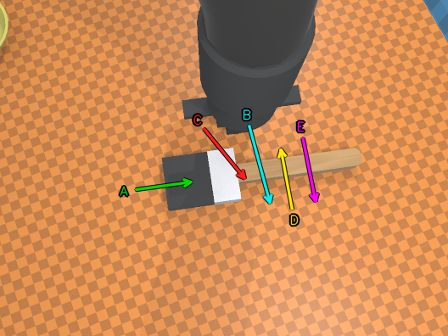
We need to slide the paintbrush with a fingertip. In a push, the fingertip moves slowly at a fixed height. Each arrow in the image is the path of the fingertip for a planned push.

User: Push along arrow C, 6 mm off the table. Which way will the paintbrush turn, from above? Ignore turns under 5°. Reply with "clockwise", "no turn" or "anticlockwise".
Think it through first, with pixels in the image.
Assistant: The push goes from [204, 129] to [244, 178].
In the image, it goes mostly down.
The center of mass is at [239, 174].
The push's line passes through the center of mass.
Pushing down, through the center of mass, slides it with almost no turn.
Answer: no turn
